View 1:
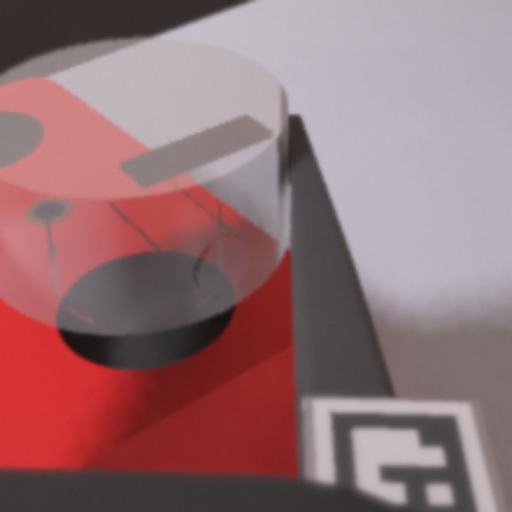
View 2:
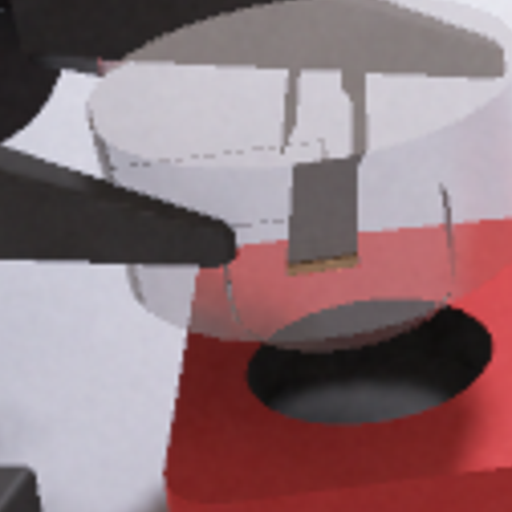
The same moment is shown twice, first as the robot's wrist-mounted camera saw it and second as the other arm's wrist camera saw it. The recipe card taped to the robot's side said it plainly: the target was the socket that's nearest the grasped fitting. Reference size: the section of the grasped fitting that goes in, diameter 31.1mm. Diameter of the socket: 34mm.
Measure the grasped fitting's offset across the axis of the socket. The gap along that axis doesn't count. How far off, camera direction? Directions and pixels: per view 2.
2.1 mm too far from the camera.
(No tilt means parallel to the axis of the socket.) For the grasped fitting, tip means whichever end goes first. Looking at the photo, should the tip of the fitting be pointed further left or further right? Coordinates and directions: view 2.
It should be pointed further left.
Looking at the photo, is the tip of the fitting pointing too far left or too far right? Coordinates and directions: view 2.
It's pointing too far right.
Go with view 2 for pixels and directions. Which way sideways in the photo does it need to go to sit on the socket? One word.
right
